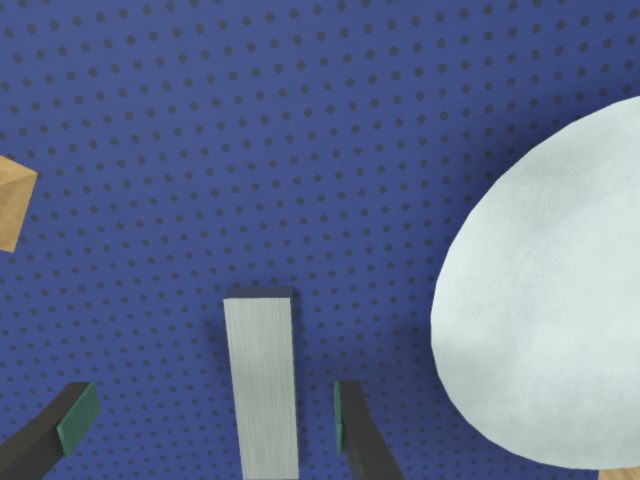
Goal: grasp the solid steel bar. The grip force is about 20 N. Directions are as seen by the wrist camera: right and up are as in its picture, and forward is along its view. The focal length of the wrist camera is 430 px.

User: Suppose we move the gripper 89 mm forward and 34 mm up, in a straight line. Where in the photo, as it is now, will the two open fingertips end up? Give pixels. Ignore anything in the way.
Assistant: [172, 289] and [329, 288]

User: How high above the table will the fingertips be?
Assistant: -10 mm

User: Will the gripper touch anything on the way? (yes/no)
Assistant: yes
